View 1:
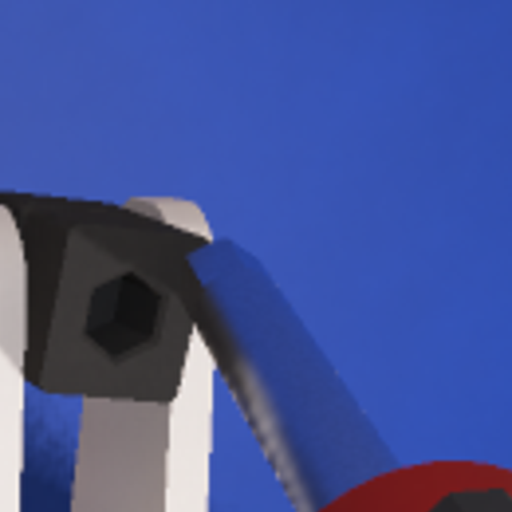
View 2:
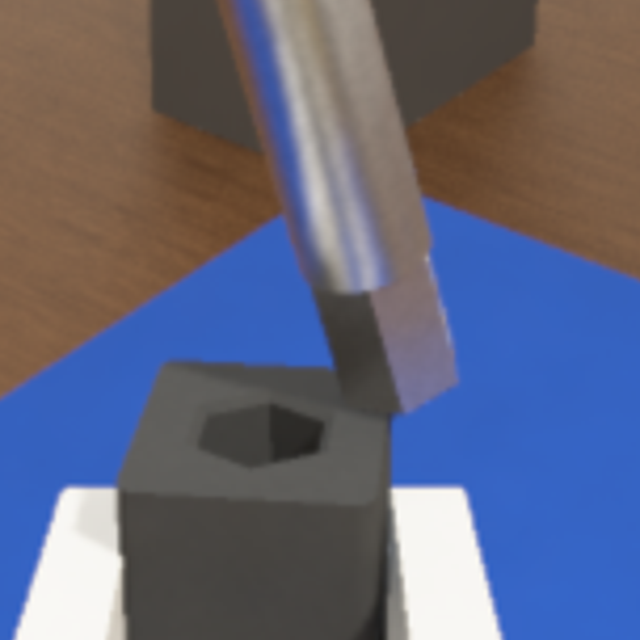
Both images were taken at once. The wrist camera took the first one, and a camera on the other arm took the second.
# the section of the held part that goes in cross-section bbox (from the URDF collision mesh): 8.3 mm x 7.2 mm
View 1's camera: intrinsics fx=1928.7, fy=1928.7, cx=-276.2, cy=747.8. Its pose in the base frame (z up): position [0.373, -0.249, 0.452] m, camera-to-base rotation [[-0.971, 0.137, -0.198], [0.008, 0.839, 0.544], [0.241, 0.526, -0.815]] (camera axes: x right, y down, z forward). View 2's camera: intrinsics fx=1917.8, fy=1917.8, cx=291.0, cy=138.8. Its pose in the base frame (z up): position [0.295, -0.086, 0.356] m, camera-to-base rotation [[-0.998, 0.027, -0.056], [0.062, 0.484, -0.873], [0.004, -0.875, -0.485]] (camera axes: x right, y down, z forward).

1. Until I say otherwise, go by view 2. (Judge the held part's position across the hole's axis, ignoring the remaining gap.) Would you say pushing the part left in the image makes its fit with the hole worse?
No
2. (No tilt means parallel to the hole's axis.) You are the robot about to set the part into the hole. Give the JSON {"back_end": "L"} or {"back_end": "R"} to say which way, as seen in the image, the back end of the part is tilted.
{"back_end": "L"}
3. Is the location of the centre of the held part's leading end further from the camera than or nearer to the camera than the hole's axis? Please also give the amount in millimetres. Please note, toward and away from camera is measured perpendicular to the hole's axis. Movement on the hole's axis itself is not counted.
4.0 mm further
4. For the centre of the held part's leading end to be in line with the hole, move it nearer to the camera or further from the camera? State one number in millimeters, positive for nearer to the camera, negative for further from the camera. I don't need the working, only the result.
4.0
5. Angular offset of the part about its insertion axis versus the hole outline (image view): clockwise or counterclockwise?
counterclockwise
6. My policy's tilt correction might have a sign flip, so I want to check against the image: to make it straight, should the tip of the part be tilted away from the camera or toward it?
The tip should be tilted toward the camera.
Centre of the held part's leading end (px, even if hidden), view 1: (216, 276)
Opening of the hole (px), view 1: (125, 315)
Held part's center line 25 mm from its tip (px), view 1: (274, 369)
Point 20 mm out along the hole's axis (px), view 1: (218, 360)
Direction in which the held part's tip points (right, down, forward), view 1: [0.01, -0.54, 0.84]
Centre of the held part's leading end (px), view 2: (401, 381)
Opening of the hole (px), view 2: (261, 427)
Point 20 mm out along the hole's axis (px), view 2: (257, 123)
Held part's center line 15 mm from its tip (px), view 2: (345, 184)
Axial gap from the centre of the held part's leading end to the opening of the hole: 1.1 mm
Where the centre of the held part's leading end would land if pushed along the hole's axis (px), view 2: (401, 396)
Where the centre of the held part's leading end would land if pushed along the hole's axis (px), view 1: (211, 274)
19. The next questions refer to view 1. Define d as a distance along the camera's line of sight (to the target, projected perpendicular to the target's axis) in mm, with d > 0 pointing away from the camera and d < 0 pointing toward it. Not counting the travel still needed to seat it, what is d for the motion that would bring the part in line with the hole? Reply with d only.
-6.8
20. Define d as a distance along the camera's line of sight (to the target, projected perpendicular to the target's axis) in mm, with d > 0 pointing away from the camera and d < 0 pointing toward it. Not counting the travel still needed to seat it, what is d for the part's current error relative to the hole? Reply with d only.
6.8
